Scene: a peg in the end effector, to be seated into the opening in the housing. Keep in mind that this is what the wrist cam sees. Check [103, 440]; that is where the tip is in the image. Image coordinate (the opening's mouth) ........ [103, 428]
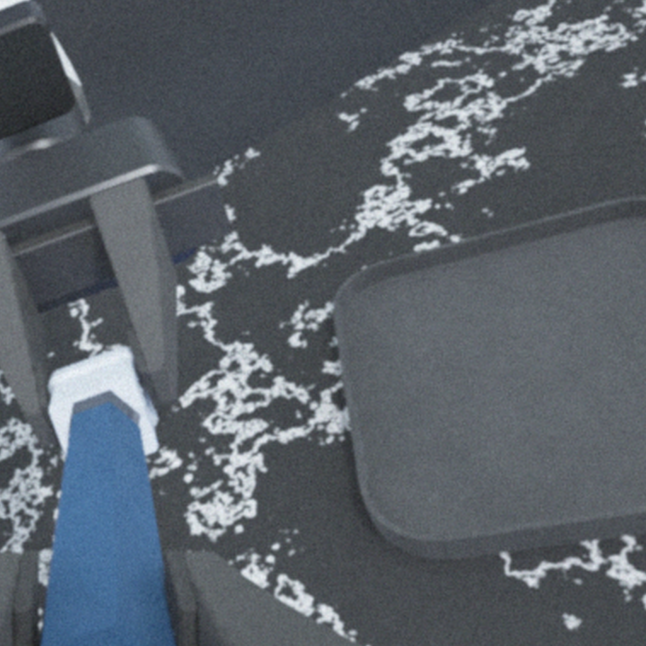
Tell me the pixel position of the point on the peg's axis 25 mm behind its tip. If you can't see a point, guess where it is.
[103, 478]
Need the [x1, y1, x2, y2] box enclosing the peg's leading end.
[66, 403, 139, 477]
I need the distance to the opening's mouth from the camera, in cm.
20.0 cm
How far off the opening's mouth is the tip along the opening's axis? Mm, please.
11 mm
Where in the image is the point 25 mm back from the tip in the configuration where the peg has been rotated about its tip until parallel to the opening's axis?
[103, 478]
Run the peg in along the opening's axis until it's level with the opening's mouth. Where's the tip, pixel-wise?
[102, 426]
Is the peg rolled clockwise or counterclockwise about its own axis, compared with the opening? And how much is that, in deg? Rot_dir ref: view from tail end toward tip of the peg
0°
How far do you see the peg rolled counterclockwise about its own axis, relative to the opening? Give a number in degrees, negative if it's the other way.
0
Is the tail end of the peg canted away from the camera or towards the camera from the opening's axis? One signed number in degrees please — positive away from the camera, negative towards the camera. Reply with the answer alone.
0
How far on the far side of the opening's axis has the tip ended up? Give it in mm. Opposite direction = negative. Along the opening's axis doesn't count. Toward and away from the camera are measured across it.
0
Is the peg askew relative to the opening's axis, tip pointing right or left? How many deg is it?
0°
